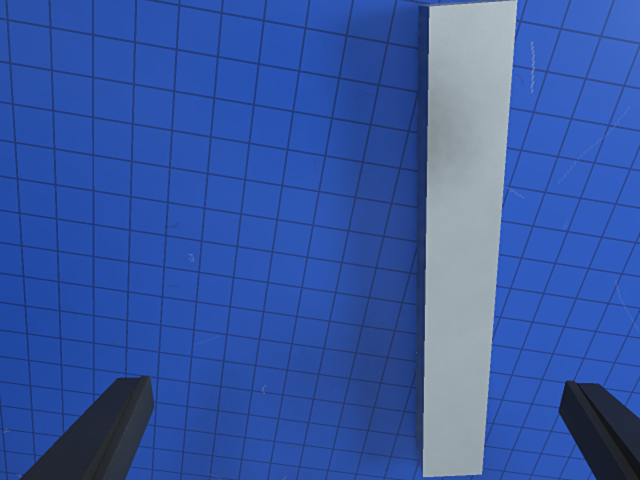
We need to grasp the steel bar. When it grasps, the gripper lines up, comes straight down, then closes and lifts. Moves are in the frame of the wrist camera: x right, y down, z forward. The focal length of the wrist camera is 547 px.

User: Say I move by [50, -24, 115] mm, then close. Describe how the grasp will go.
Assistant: It's held firmly, and lifts cleanly.

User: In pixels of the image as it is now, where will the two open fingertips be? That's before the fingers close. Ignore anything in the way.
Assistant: [337, 270] and [559, 272]

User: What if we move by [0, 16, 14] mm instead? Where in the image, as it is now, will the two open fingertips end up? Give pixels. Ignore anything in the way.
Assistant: [168, 436] and [538, 440]

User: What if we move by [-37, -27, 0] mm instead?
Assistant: [4, 281] and [413, 286]

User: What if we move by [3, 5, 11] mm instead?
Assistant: [176, 396] and [553, 401]
